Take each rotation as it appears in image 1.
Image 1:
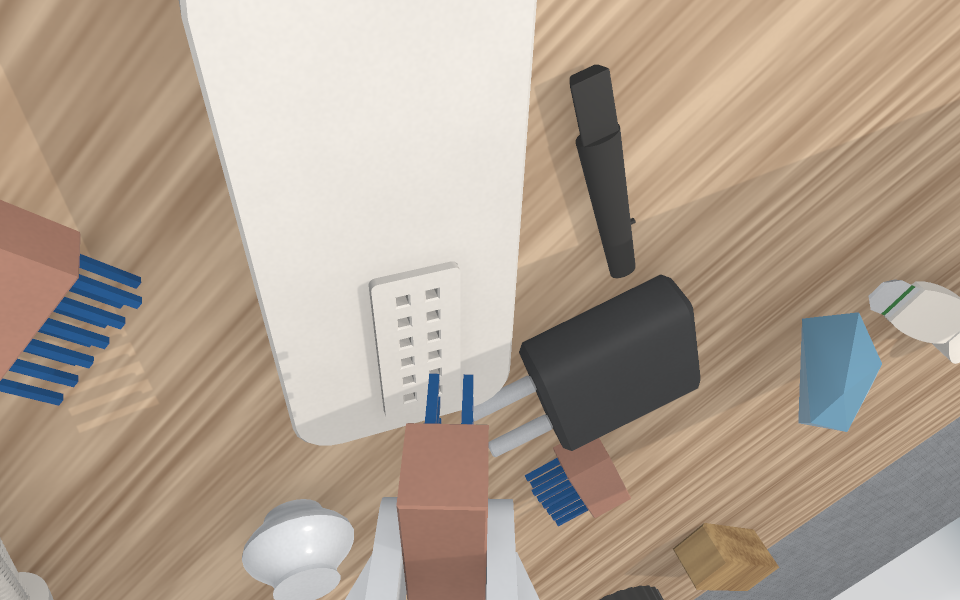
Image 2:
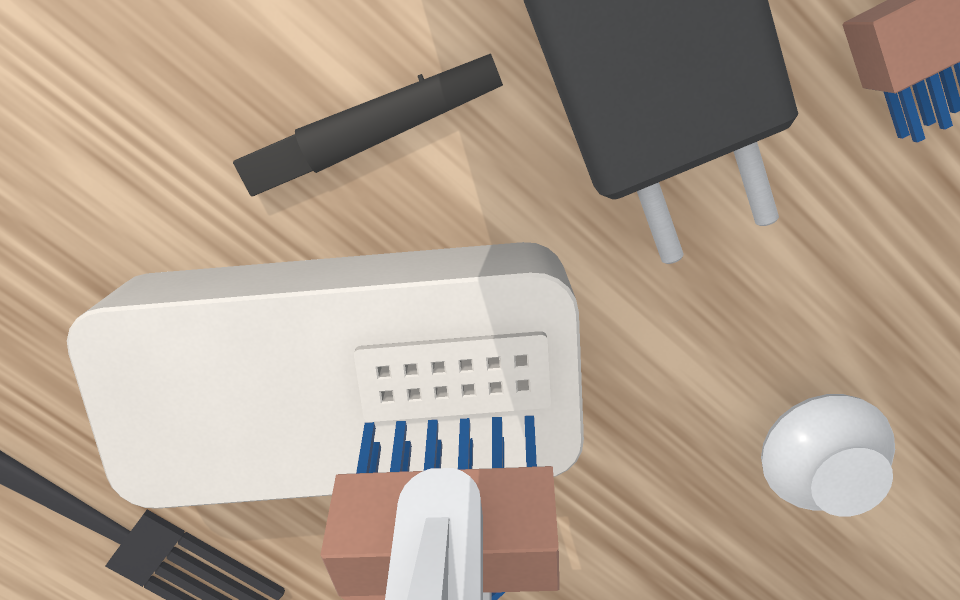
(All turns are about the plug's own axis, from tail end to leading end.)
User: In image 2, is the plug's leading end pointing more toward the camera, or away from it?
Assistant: Away
